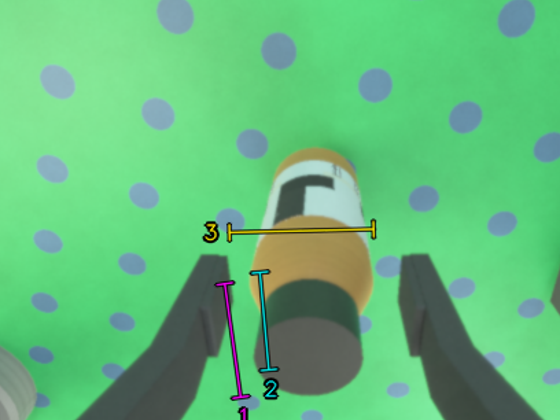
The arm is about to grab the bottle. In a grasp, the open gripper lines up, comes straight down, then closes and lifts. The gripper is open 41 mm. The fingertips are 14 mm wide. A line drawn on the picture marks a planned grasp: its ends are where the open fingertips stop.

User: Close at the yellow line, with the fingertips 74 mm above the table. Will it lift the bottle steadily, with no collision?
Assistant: No
